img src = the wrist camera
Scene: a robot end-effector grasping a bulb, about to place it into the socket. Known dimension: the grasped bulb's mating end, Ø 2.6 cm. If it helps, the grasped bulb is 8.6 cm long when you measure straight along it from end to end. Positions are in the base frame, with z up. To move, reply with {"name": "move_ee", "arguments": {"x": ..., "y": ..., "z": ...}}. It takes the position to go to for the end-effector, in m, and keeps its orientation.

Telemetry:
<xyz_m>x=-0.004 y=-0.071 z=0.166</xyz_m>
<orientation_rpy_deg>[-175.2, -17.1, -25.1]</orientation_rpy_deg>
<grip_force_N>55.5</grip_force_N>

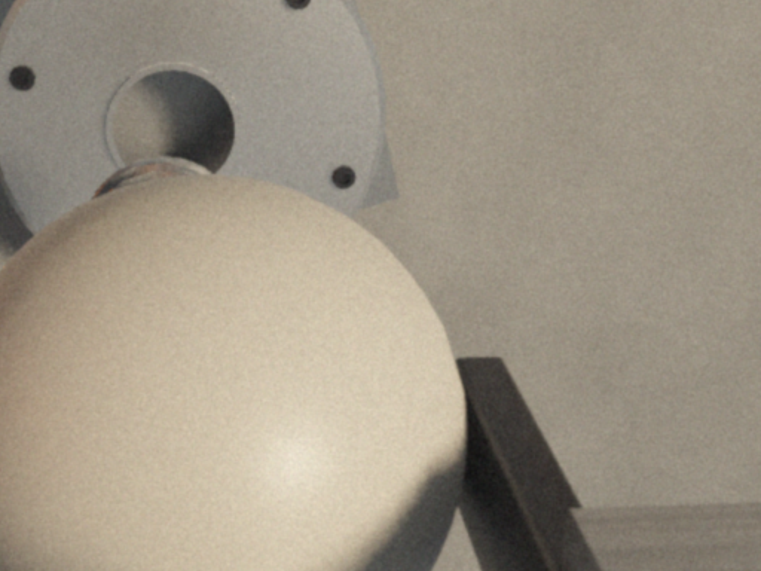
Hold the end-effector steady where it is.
{"name": "move_ee", "arguments": {"x": -0.004, "y": -0.071, "z": 0.166}}
